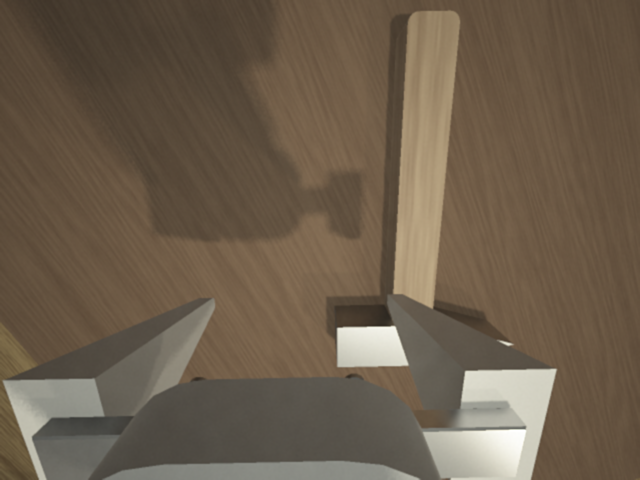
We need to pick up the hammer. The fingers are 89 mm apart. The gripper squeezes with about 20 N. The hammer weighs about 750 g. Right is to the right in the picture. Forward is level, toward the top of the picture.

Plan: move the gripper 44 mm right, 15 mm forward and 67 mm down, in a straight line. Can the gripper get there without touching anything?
No.

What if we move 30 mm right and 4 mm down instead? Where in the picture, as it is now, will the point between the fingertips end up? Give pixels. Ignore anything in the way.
[358, 296]

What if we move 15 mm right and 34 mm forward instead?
[330, 236]
